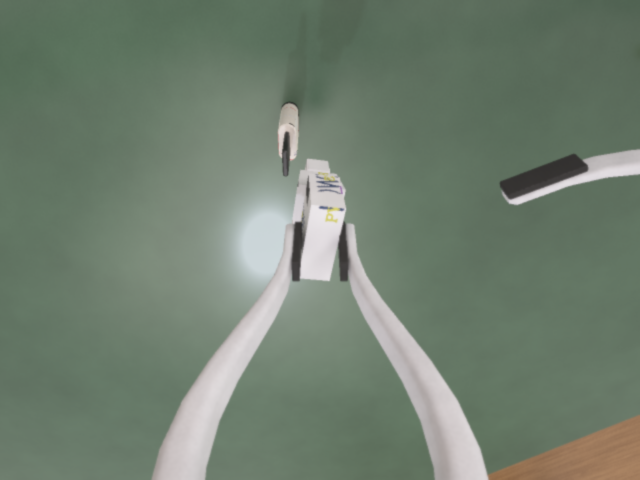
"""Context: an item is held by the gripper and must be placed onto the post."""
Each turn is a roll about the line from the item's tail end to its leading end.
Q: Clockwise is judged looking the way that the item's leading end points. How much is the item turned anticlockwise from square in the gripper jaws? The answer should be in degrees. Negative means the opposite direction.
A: -9
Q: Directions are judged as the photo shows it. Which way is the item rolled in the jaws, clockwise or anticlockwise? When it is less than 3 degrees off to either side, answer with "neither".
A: clockwise
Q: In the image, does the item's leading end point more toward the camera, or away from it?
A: away
